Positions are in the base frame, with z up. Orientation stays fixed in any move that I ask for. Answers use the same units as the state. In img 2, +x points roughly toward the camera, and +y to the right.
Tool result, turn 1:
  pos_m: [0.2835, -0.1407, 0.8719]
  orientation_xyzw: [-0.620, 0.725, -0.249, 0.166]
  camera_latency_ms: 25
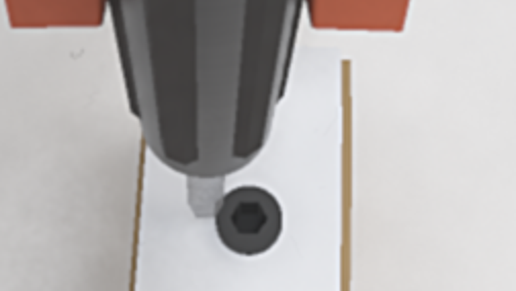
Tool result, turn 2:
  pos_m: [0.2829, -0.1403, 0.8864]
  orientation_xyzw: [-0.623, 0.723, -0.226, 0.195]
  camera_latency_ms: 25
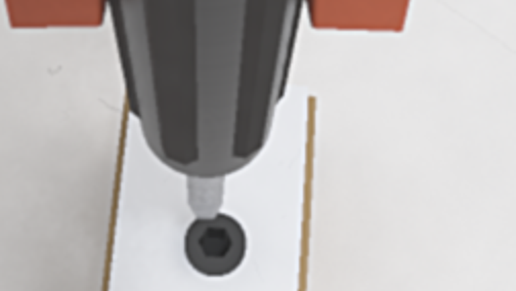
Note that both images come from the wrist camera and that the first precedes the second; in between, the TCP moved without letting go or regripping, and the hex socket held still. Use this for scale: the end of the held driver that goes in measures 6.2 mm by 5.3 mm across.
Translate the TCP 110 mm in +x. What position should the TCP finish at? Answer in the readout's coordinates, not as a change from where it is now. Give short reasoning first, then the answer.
Now at [0.2829, -0.1403, 0.8864]
Move by [0.1100, 0.0000, 0.0000]
x: 0.2829 + 0.1100 = 0.3929
y: -0.1403 + 0.0000 = -0.1403
z: 0.8864 + 0.0000 = 0.8864
=> [0.3929, -0.1403, 0.8864]

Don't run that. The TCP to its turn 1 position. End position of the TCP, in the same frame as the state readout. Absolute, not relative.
[0.2835, -0.1407, 0.8719]

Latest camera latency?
25 ms
